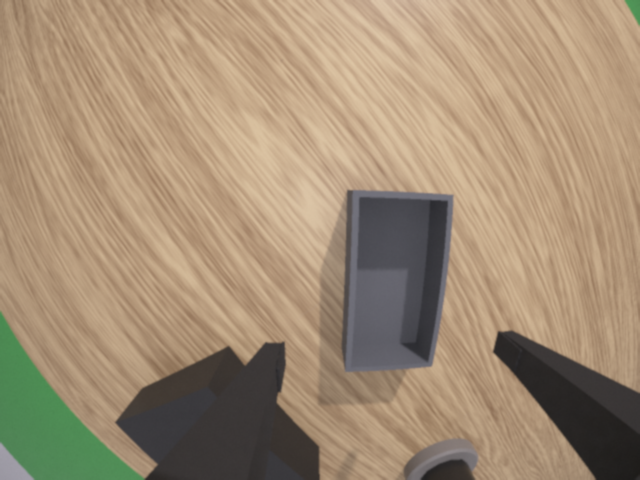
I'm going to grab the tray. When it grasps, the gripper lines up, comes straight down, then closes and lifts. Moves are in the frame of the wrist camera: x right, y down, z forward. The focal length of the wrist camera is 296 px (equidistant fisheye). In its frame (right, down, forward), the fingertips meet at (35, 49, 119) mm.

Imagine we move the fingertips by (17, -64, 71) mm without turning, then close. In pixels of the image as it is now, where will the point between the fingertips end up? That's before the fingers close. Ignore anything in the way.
(398, 217)

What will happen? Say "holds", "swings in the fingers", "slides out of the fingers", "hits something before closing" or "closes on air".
holds
